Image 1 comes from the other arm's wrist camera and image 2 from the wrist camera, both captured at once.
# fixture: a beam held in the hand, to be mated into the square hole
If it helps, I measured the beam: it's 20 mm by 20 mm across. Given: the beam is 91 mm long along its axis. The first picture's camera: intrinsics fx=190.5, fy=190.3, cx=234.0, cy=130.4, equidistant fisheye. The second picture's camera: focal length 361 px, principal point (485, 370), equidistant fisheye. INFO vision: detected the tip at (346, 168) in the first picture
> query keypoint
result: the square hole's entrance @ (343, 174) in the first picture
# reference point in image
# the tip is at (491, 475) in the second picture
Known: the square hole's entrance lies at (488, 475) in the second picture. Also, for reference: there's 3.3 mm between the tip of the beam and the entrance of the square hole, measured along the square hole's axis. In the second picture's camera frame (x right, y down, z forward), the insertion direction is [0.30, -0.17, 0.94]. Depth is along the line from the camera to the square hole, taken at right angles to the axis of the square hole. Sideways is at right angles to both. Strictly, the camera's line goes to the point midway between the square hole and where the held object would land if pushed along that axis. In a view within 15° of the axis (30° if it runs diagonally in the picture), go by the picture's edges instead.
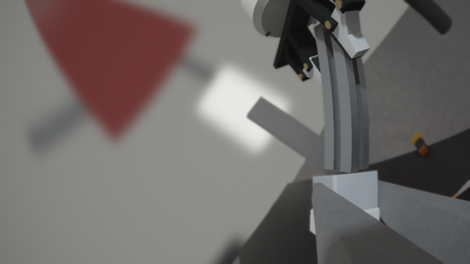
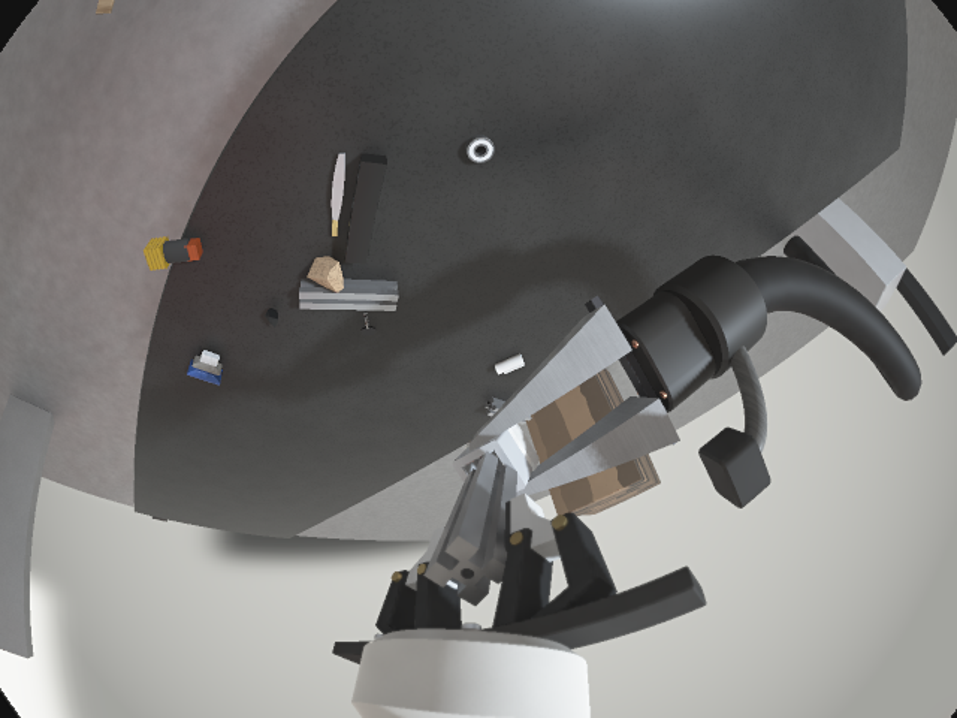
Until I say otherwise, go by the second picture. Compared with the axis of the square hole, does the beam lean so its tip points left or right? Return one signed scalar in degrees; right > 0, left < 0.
-7
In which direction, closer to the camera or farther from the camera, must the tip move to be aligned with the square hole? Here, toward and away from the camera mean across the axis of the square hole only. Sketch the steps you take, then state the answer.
The second picture: tip at (491, 475), square hole at (488, 475)
The first picture: tip at (346, 168), square hole at (343, 174)
Let g be the gap along the axis, d the offset away from the second picture's camera, and s the offset to the right in the second picture
s ≈ 1.5 mm
In the second picture it looks -1.0 mm out along the axis: 0.52 g + 0.85 d - 0.01 s = -1.0
In the first picture it looks 3.3 mm out along the axis: 1.0 g = 3.3
Solving: g = 3.3 mm, d = -3.2 mm
=> farther
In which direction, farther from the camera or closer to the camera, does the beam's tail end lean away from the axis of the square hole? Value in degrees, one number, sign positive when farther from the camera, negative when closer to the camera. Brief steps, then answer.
Tip at (491, 475)
50 mm back along its center line: (481, 516)
If it were straight, that would be at (457, 525)
The difference has a component of 18.3 px closer to the camera
At about 1.83 px/mm, that's 18.3 / 1.83 = 10.0 mm
Its tail end leans asin(10.0 / 50) = 12° that way, so its tip points farther from the camera
=> -12
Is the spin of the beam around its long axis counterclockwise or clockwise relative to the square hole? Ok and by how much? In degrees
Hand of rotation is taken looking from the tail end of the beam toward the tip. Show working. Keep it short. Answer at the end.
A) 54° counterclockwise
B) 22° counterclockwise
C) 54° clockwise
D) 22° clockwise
Across its tip, its midline runs from (476, 464) to (506, 485)
Matched to the square hole, that would run from (481, 460) to (501, 489)
So it's rolled about 22° counterclockwise
=> B
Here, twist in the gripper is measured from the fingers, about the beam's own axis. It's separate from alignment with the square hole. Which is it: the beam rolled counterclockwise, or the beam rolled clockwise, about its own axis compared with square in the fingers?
counterclockwise
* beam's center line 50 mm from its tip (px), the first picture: (344, 84)
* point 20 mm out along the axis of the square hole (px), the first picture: (341, 141)
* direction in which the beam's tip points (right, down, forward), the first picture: [0.02, 1.00, -0.01]
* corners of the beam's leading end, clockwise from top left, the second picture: (487, 450), (517, 471), (495, 498), (465, 478)
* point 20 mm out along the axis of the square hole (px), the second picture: (476, 492)
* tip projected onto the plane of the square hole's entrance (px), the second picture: (493, 472)
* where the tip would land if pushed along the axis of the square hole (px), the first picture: (347, 173)
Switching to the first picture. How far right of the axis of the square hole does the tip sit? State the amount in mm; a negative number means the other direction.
2.0
